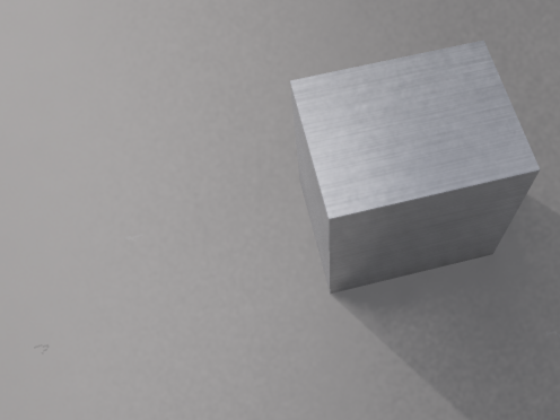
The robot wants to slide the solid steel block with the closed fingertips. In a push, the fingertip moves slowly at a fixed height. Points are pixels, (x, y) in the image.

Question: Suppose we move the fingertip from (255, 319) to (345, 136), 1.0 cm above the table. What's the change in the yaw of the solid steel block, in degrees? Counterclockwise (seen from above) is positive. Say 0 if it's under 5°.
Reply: -40
